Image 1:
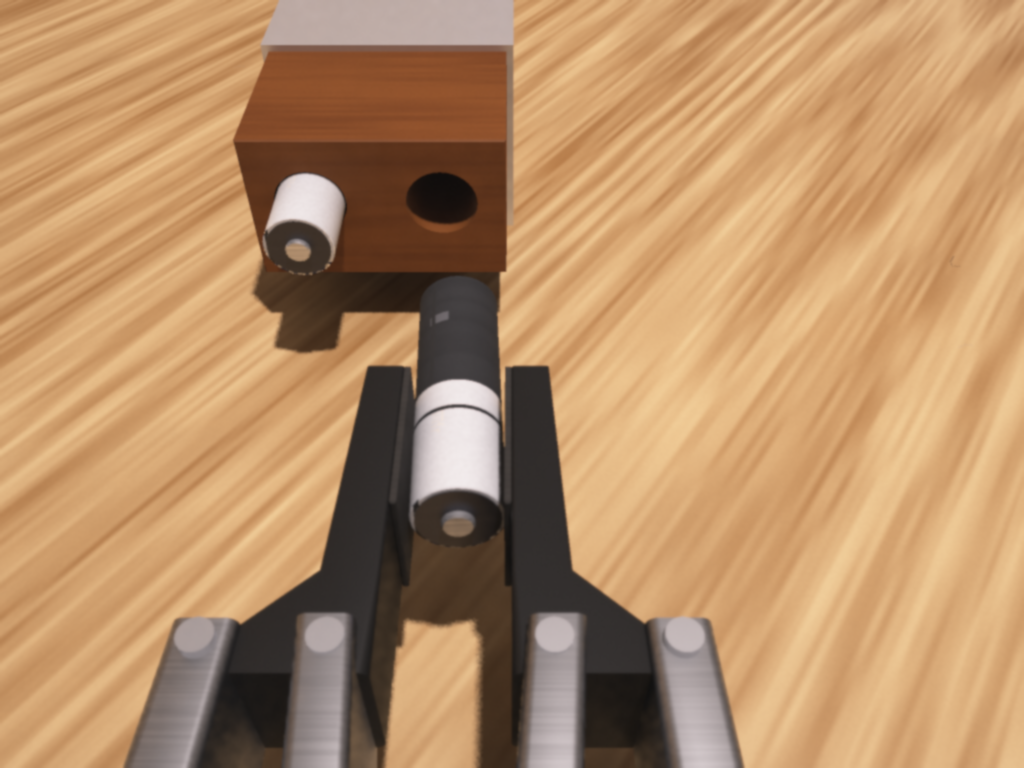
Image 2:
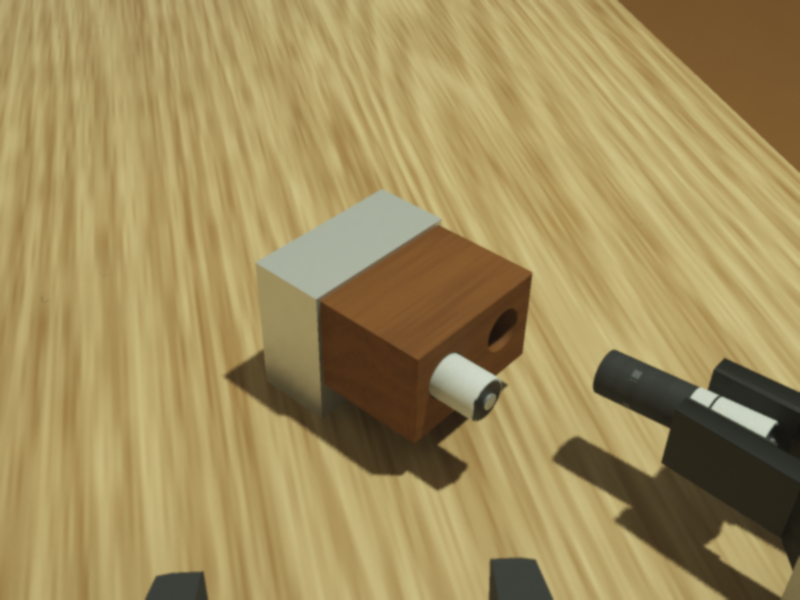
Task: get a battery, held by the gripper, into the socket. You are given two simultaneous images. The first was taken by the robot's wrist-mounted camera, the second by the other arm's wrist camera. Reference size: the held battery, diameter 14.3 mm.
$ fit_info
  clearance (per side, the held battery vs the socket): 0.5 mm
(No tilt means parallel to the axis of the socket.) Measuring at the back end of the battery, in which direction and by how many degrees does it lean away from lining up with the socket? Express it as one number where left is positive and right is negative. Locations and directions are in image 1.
-2°
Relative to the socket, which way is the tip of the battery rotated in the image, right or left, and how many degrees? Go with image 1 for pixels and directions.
Left, 2 degrees
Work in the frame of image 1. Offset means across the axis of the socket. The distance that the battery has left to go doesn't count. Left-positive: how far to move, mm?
4.9 mm
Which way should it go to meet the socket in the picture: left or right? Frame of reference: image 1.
Left
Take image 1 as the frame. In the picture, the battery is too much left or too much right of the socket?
Too much right
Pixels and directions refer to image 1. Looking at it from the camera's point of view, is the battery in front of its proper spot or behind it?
front
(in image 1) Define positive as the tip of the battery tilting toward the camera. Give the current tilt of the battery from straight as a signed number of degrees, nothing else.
-3
